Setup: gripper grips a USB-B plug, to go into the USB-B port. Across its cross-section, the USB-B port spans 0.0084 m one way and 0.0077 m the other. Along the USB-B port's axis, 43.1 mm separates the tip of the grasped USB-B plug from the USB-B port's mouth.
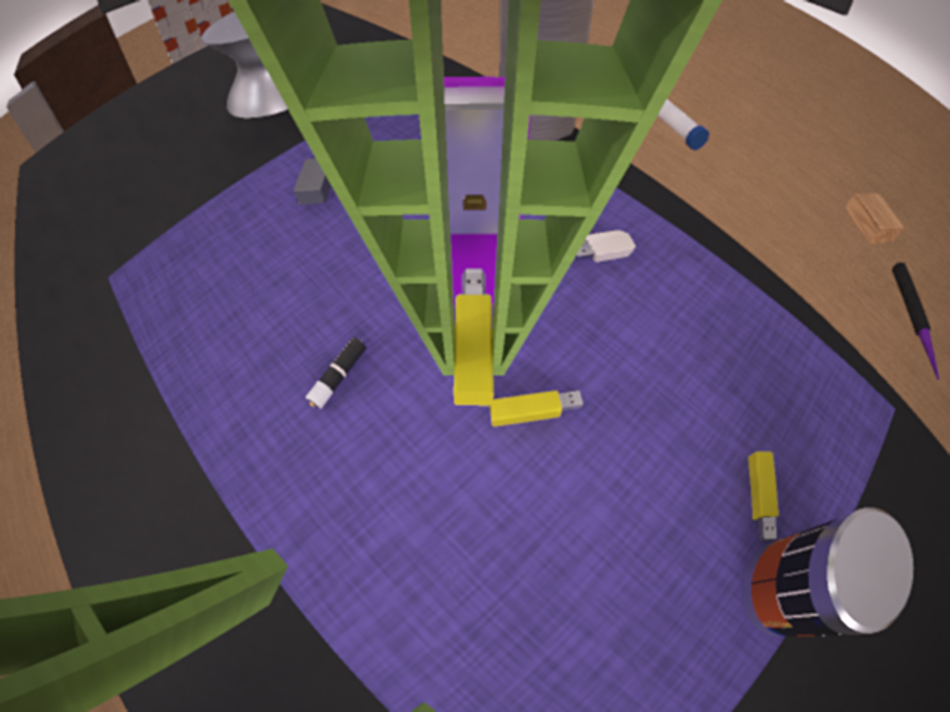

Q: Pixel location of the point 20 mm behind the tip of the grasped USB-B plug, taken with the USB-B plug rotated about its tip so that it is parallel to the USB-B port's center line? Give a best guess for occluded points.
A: [473, 321]
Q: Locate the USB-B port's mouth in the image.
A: [474, 202]
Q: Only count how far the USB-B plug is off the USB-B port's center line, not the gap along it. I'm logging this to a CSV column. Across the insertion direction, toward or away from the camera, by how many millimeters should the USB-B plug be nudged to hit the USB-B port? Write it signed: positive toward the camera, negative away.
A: -4.4
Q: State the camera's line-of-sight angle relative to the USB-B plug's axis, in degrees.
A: 51
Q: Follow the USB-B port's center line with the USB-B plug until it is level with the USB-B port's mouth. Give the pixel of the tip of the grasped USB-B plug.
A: [474, 194]
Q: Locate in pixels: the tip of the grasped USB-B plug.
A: [473, 275]
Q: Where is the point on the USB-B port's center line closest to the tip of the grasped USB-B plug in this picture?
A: [474, 282]
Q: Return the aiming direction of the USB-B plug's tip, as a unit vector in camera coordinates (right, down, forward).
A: [0.00, -0.87, 0.49]
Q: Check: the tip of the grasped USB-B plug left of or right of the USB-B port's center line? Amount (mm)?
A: 0.2 mm left
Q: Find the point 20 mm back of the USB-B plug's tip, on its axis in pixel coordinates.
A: [473, 321]
